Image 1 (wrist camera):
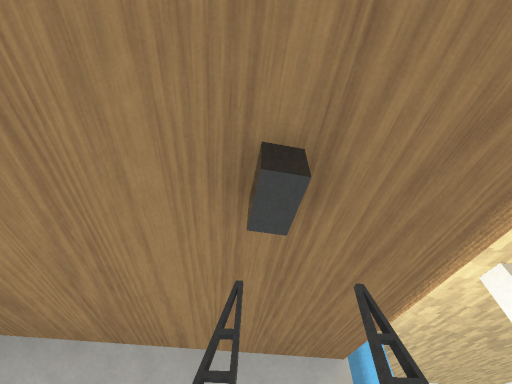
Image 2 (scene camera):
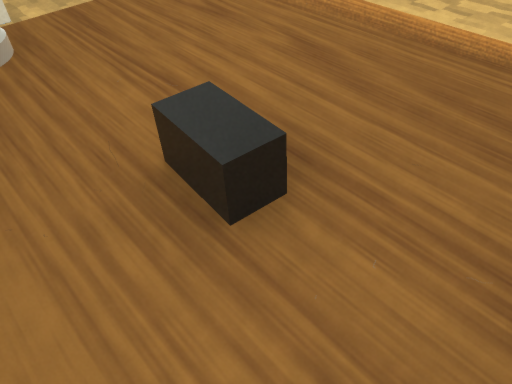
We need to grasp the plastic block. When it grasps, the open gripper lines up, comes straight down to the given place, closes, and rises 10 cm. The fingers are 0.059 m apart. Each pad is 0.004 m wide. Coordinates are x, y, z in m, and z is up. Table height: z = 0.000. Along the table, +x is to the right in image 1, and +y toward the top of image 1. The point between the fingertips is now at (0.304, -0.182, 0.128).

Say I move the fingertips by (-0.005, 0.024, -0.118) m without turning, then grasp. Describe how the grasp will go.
The fingers miss it, and close on air.

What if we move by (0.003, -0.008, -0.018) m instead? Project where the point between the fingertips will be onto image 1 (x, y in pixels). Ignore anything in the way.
(299, 262)

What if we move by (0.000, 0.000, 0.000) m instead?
(299, 284)
